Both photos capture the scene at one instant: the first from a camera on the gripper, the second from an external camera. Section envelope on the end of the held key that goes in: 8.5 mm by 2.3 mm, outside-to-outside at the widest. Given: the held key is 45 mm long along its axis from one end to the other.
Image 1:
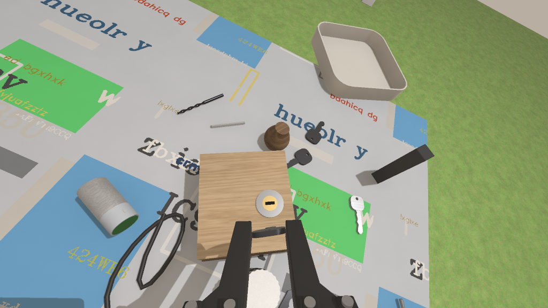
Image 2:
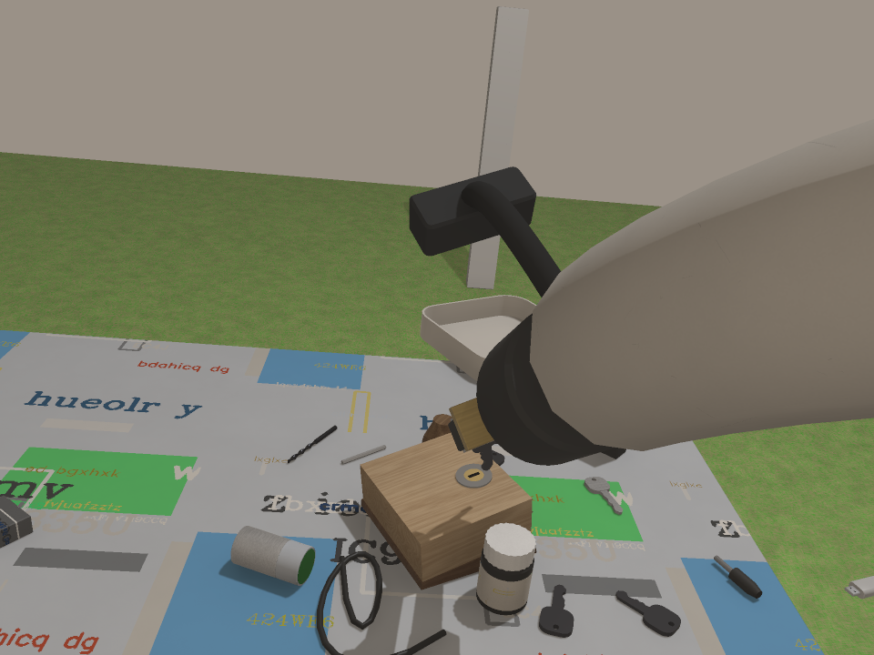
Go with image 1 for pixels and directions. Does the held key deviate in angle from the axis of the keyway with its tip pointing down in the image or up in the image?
up

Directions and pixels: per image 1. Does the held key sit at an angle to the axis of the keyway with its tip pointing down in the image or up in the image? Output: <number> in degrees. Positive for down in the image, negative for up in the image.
-11

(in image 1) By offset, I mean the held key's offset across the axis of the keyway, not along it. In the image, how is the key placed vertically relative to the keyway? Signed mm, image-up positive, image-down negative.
-26 mm

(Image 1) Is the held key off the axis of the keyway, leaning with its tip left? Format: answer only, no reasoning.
no

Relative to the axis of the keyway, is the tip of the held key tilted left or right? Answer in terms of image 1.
right

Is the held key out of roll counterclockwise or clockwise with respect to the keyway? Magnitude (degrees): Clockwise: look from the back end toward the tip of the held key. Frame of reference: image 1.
counterclockwise, 2°

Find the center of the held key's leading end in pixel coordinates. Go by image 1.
[270, 228]

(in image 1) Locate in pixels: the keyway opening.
[269, 203]

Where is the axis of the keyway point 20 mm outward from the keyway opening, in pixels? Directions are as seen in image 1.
[272, 197]

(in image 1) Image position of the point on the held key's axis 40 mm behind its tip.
[268, 232]

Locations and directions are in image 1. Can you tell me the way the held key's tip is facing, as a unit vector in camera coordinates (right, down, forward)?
[0.03, 0.25, 0.97]

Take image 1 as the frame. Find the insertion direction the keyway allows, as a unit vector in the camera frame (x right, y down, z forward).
[-0.13, 0.44, 0.89]

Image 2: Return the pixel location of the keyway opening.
[473, 475]

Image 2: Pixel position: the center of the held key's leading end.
[487, 468]

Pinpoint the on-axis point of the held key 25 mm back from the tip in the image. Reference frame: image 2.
[485, 445]

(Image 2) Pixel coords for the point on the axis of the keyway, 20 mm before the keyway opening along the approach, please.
[473, 452]

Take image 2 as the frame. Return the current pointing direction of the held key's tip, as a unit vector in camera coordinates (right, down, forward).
[0.10, 0.75, 0.66]

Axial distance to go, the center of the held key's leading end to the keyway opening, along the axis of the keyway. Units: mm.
25 mm

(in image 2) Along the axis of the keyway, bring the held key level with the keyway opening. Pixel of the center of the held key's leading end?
[487, 497]

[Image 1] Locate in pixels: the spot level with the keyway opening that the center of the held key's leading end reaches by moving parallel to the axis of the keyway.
[267, 232]

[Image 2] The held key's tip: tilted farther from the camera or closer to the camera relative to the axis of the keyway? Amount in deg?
farther, 14°

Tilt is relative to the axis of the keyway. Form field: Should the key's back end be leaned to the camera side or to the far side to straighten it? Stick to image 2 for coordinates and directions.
The back end should be leaned 14° to the far side.
